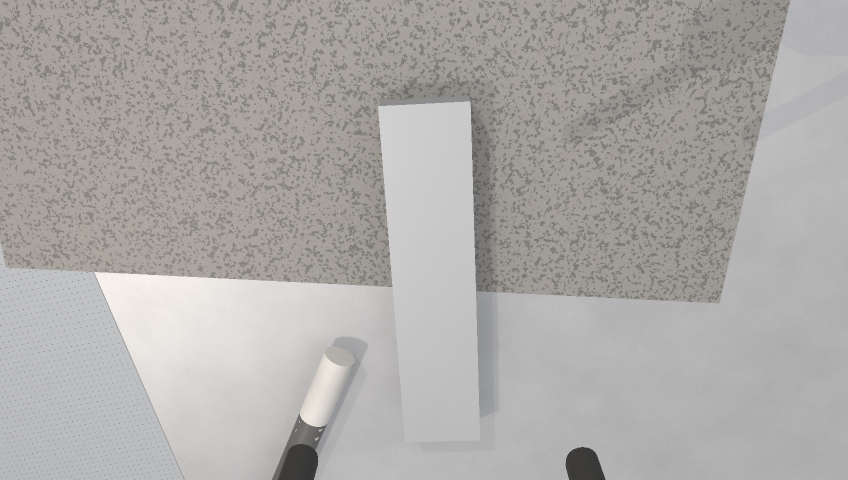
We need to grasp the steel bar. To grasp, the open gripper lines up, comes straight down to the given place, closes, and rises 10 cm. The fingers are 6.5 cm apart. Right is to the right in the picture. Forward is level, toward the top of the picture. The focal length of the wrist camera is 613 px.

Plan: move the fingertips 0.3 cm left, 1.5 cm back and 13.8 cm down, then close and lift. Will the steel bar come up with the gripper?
Yes
